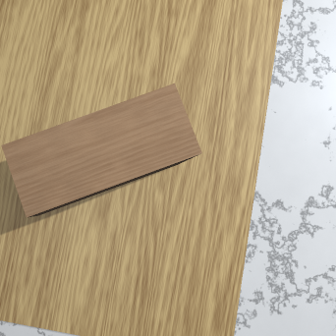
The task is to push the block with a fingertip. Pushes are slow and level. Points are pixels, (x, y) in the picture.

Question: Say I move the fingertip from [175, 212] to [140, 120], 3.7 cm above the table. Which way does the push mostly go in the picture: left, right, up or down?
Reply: up

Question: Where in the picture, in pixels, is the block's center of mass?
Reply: [99, 156]

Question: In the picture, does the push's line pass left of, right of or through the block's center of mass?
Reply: Right of it

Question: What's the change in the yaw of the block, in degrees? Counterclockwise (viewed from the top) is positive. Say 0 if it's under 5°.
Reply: 35
